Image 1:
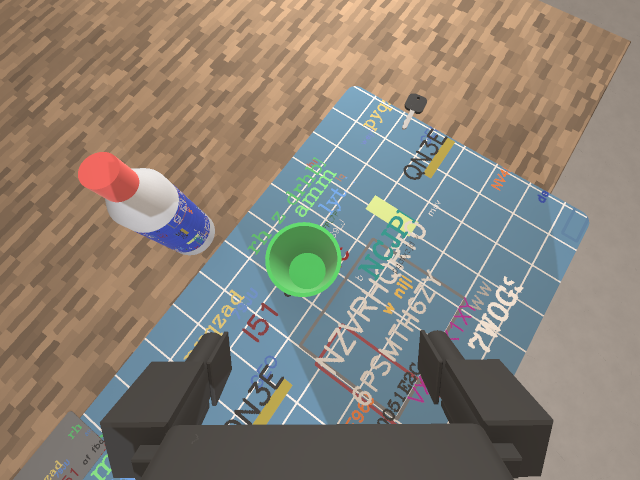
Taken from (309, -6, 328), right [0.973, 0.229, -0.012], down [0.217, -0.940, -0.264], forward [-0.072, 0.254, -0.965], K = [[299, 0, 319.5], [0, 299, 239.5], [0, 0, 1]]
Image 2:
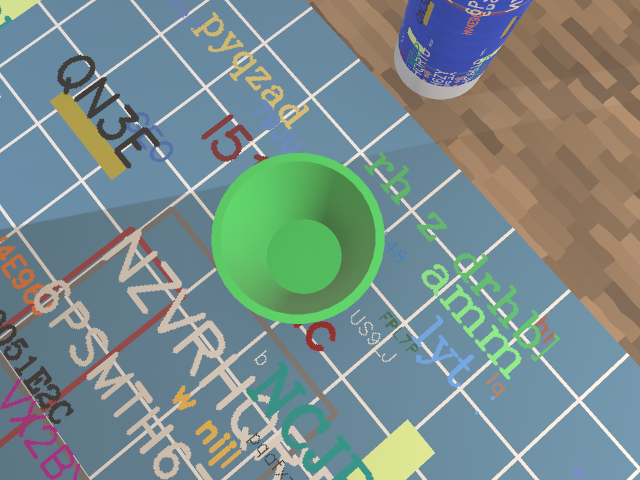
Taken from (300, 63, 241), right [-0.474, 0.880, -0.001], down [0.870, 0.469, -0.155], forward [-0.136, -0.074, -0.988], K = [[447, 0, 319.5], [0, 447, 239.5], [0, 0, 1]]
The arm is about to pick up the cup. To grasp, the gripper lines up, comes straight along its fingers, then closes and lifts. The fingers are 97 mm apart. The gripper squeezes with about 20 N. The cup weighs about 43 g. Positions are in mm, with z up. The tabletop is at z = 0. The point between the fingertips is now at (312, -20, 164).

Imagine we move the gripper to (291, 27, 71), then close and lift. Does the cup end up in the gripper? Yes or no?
No
